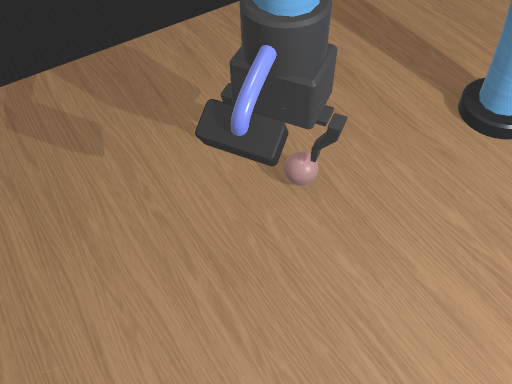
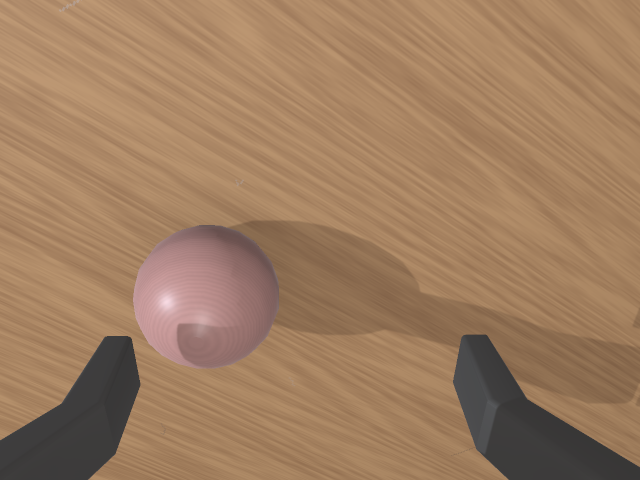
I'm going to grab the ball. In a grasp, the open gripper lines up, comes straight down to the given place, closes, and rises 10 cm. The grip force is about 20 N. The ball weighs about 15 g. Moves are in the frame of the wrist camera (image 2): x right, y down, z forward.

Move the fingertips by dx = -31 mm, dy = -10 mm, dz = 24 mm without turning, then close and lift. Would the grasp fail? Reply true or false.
false

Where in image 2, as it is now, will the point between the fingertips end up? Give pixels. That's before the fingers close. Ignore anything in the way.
(183, 303)
